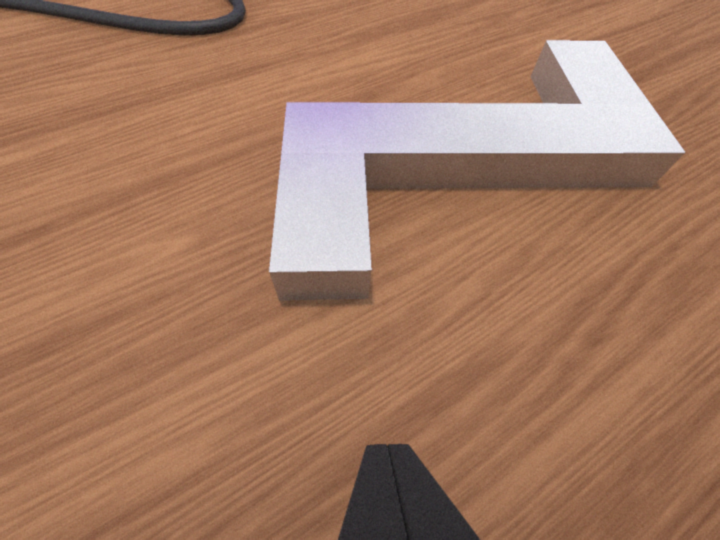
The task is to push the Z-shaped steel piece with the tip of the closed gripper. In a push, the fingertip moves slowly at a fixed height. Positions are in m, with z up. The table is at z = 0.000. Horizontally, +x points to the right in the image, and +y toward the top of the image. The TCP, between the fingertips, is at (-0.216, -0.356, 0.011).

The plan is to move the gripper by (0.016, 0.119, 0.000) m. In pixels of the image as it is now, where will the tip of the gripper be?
(414, 130)

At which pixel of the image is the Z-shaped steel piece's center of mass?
(473, 145)

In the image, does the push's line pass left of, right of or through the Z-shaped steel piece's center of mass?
Left of it

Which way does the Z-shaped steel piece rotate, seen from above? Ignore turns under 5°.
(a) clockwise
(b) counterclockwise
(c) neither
a
